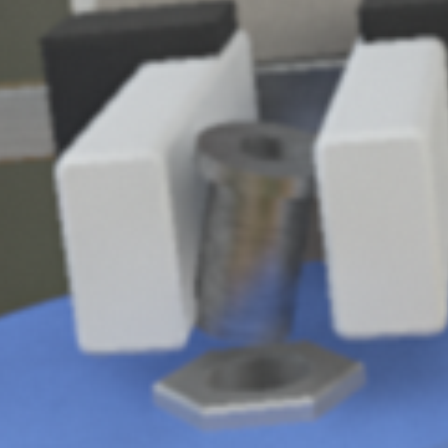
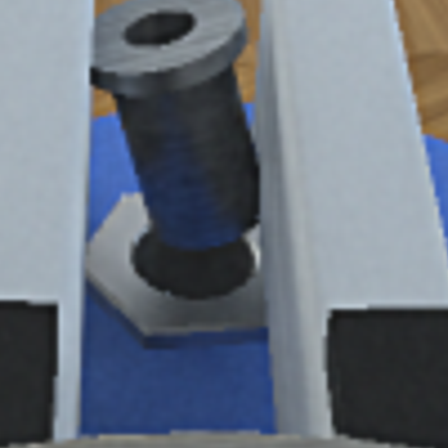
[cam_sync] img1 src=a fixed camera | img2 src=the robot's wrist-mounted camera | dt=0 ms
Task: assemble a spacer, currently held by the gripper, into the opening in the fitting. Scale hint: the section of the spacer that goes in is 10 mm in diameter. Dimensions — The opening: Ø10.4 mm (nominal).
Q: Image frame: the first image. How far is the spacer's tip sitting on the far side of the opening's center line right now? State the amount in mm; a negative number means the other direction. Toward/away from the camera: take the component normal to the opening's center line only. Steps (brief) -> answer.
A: The first image: tip at [241, 321], opening at [257, 372]
The second image: tip at [209, 213], opening at [194, 255]
Let g be the gap along the axis, d the offset away from the first image's camera, and s the offset to the right in the first image
s ≈ -1.0 mm
In the first image it looks 5.0 mm out along the axis: 0.95 g + 0.32 d = 5.0
In the second image it looks 3.6 mm out along the axis: 0.74 g - 0.66 d - 0.15 s = 3.6
Solving: g = 5.1 mm, d = 0.5 mm
Answer: +0.5
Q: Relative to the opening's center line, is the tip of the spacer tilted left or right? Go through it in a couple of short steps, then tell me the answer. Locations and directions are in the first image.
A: Tip at [241, 321]
10 mm back along its center line: [255, 226]
If it were straight, that would be at [229, 221]
The difference has a component of 25.1 px right
At about 10.53 px/mm, that's 25.1 / 10.53 = 2.4 mm
Its tail end leans asin(2.4 / 10) = 14° that way, so its tip points left
Answer: left
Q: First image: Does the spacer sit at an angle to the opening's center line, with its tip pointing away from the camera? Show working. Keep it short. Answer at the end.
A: If it were straight, the spacer would be seen about 73° from end-on
It's seen about 64° from end-on
Its tail end leans 73 - 64 = 9° toward the camera, so its tip points away from the camera
Answer: yes
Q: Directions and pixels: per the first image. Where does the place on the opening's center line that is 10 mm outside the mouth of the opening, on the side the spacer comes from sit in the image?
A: [245, 273]
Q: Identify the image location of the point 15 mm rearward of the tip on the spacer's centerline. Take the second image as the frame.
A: [168, 61]
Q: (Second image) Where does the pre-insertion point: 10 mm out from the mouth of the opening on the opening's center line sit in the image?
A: [199, 166]
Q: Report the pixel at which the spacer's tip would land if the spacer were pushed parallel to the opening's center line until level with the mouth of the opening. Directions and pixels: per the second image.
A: [206, 258]
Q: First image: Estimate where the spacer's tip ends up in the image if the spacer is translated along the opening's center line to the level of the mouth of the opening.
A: [247, 372]
